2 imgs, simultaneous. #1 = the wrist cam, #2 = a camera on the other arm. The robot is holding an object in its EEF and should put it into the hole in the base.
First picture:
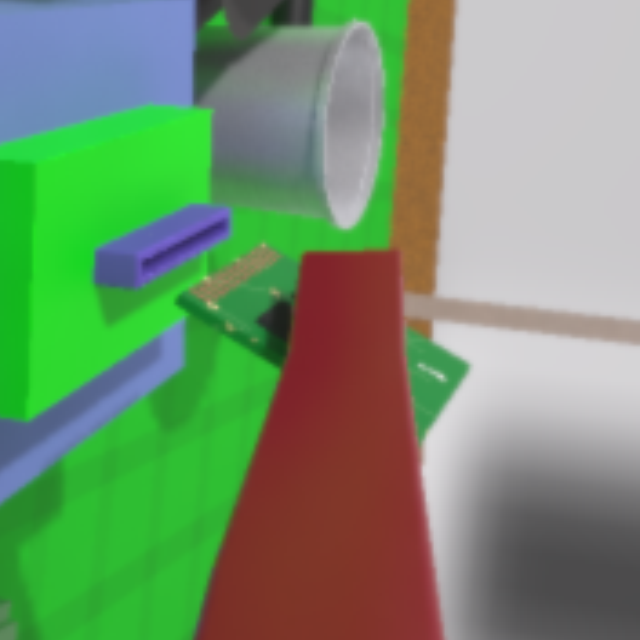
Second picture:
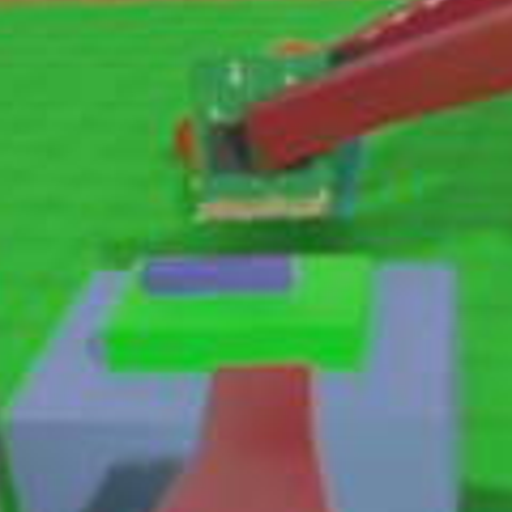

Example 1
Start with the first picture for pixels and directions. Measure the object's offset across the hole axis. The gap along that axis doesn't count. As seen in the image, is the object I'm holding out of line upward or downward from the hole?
downward
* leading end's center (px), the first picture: (222, 270)
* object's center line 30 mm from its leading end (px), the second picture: (259, 83)
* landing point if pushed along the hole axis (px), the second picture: (268, 261)

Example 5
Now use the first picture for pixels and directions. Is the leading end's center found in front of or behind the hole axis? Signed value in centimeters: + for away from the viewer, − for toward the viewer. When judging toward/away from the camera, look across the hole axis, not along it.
-1.23
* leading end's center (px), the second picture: (263, 218)

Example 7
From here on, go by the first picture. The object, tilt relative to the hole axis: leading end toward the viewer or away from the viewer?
toward
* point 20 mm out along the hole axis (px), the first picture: (312, 258)
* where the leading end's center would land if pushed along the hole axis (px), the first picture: (152, 262)
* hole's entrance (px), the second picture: (214, 262)
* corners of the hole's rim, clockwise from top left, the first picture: (143, 261), (229, 217), (228, 230), (142, 277)
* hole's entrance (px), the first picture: (189, 245)
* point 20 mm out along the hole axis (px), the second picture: (203, 181)

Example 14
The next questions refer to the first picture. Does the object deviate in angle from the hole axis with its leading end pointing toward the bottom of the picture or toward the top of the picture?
up

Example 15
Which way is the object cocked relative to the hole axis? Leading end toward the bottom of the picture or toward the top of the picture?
up

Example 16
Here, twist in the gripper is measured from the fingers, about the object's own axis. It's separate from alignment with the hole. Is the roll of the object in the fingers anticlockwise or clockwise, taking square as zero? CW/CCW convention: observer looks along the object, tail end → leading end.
clockwise
